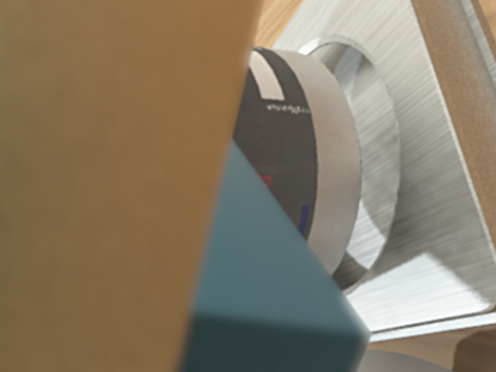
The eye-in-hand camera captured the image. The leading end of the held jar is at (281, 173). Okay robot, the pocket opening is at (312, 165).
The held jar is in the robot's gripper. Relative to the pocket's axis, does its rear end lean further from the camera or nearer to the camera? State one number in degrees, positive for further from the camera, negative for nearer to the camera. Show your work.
If it were straight, the held jar would be seen about 64° from end-on
It's seen about 57° from end-on
Its rear end leans 64 - 57 = 7° nearer to the camera, so its leading end points further from the camera
Answer: -7
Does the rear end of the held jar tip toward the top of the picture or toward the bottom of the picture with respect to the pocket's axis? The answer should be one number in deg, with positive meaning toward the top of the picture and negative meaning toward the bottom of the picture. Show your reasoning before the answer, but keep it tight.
Leading end at (281, 173)
10 mm back along its center line: (249, 172)
If it were straight, that would be at (246, 171)
The difference has a component of 0.6 px toward the bottom of the picture
At about 3.8 px/mm, that's 0.6 / 3.8 = 0.2 mm
Its rear end leans asin(0.2 / 10) = 1° that way, so its leading end points toward the top of the picture
Answer: -1
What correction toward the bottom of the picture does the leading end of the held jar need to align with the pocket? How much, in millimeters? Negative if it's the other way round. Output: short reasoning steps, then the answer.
Leading end at (281, 173), pocket at (312, 165)
Gap along the axis ≈ 11.6 mm
Pushed straight in, it lands at (321, 175)
Its miss has a component of 8.8 px toward the bottom of the picture
Scale that way ≈ 3.6 px/mm
Offset = 8.8 / 3.6 = 2.4 mm
Answer: -2.4
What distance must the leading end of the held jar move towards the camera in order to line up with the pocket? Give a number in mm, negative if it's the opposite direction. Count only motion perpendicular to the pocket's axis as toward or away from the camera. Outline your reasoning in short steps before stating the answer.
Leading end at (281, 173), pocket at (312, 165)
Gap along the axis ≈ 11.6 mm
Pushed straight in, it lands at (321, 175)
Its miss has a component of 9.4 px nearer to the camera
Scale that way ≈ 1.85 px/mm
Offset = 9.4 / 1.85 = 5.1 mm
Answer: -5.1
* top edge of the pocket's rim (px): (317, 44)
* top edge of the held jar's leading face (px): (285, 61)
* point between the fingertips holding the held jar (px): (82, 152)
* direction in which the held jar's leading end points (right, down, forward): [0.95, 0.05, 0.32]
